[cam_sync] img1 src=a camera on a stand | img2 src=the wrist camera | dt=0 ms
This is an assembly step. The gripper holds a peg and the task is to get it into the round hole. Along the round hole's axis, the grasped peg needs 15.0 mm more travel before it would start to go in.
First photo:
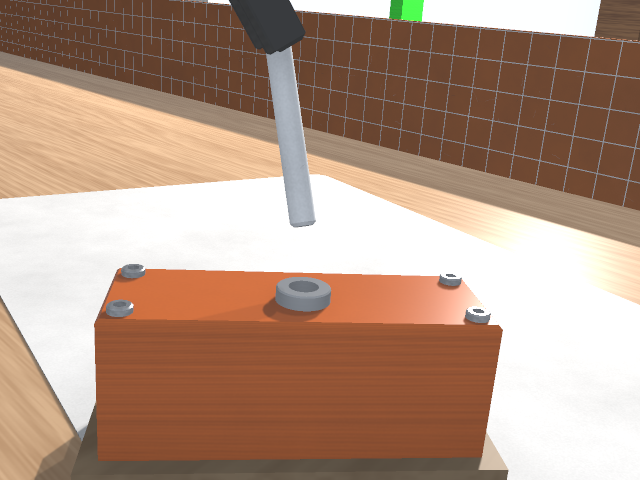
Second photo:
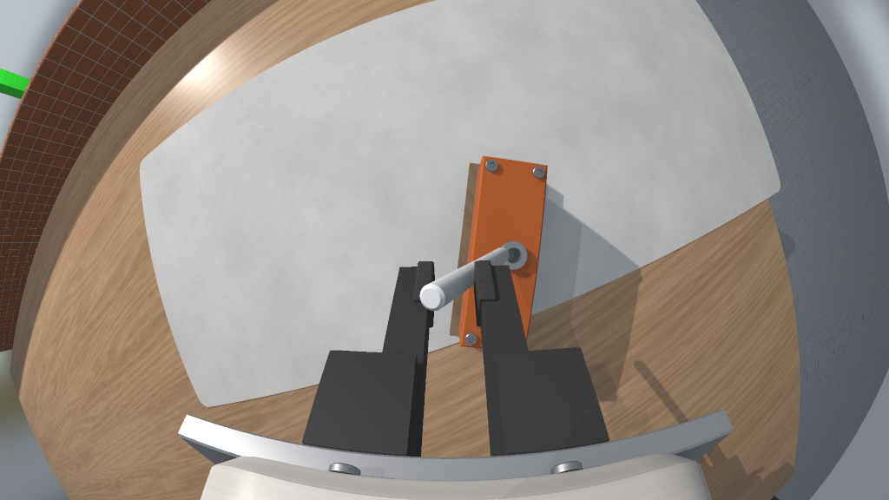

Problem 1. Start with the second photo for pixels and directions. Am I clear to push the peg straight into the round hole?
Not yet. Swing the peg's back end 22 degrees right and 7 degrees up in the image, pivoting on its tip. Shift the peg 0.86 cm right and 0.08 cm down in the image. Then guide it straight in.
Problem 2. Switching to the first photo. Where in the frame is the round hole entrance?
(303, 286)
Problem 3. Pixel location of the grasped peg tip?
(303, 226)
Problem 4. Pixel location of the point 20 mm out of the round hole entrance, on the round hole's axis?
(308, 218)
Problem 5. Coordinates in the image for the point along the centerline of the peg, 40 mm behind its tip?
(284, 88)
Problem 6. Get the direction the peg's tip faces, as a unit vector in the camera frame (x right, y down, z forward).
[0.14, 0.99, -0.04]
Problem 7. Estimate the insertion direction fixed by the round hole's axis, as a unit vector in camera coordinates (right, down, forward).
[-0.07, 0.95, 0.31]
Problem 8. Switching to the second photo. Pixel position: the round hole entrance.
(513, 255)
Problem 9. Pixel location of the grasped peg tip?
(502, 255)
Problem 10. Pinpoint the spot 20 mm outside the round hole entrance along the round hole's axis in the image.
(521, 256)
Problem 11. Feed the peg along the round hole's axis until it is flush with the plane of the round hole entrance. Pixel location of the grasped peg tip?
(497, 254)
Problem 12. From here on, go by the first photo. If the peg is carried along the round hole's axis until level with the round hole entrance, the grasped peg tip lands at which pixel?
(300, 275)
